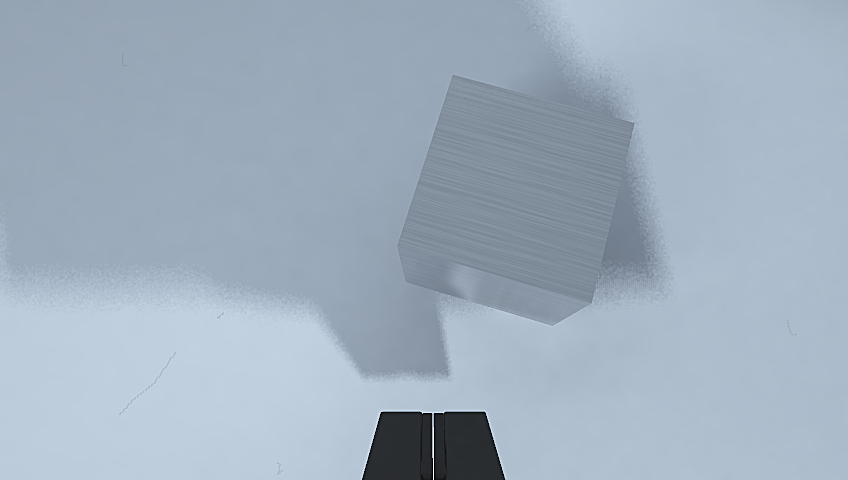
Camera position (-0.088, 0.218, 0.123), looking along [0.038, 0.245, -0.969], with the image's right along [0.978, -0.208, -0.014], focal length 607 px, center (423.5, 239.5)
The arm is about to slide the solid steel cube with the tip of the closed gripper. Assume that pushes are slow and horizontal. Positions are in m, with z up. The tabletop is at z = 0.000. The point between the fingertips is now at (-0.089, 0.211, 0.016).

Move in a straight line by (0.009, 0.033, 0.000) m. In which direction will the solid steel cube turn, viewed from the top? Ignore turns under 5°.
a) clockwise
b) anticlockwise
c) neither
a

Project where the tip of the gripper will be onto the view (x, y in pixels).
(442, 247)

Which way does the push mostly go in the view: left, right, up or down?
up

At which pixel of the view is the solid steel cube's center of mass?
(507, 211)
